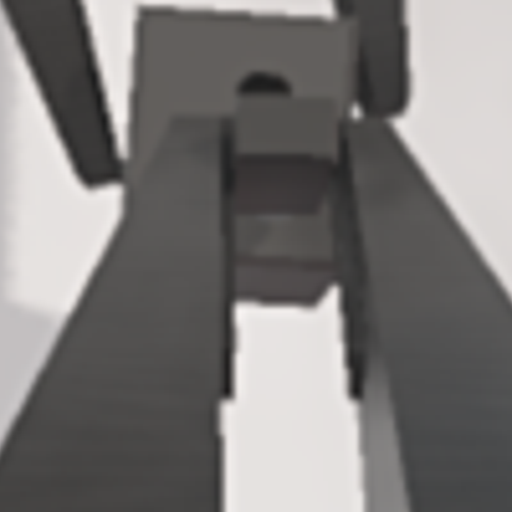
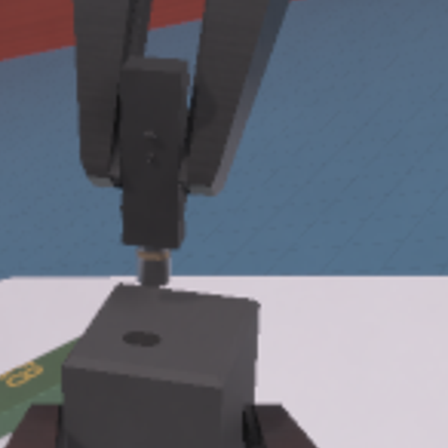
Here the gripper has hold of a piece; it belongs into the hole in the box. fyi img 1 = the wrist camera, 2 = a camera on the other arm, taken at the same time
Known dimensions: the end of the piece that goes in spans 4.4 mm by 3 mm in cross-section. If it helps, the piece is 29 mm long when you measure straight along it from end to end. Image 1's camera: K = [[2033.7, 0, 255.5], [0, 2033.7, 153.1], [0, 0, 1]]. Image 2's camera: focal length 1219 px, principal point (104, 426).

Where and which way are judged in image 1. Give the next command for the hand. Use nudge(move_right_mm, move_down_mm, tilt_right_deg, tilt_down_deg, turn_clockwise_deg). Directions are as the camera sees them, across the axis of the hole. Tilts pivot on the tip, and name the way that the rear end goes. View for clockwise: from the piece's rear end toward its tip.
nudge(-0.7, -10.1, 1, 3, 3)
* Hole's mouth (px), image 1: (264, 92)
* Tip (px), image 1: (273, 201)
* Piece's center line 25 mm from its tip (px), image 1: (285, 136)
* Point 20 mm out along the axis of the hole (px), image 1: (275, 44)
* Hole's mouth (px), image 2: (141, 338)
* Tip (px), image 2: (153, 281)
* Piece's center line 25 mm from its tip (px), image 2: (154, 94)
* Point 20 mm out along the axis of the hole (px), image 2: (141, 185)
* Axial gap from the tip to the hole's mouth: 3 mm
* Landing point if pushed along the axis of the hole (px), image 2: (153, 302)
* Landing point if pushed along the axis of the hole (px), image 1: (272, 206)
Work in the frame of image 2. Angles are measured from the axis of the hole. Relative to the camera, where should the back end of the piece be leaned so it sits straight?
Away from the camera
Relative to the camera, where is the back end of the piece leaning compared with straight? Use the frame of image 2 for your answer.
Toward the camera
